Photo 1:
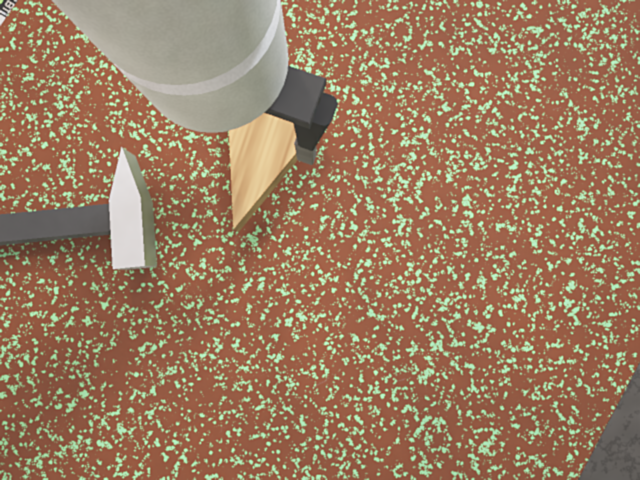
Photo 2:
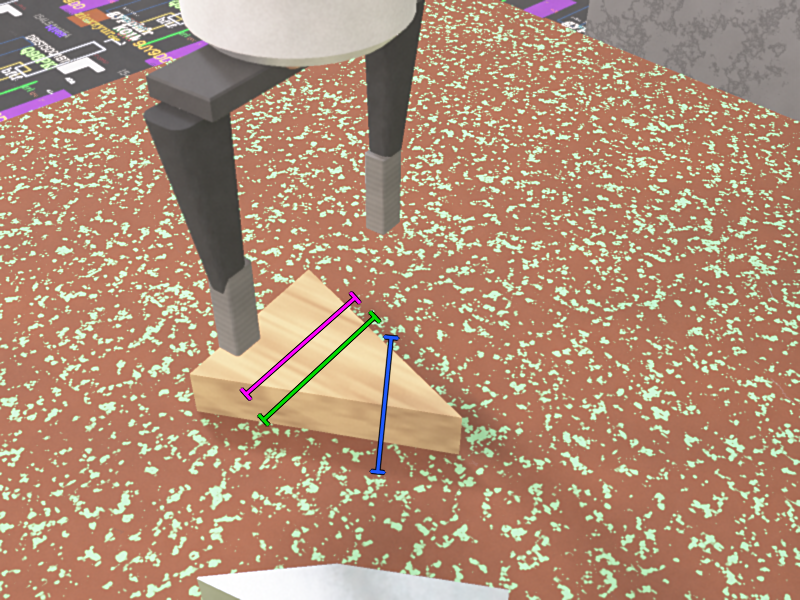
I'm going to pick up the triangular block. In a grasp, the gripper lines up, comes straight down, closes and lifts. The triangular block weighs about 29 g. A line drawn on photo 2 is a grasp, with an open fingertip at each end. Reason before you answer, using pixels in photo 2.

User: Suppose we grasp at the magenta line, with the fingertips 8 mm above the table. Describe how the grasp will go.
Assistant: Open fingertips: [245, 394] and [355, 297]
Way in: a finger hits the triangular block at [248, 381].
Answer: A finger hits the triangular block on the way in.
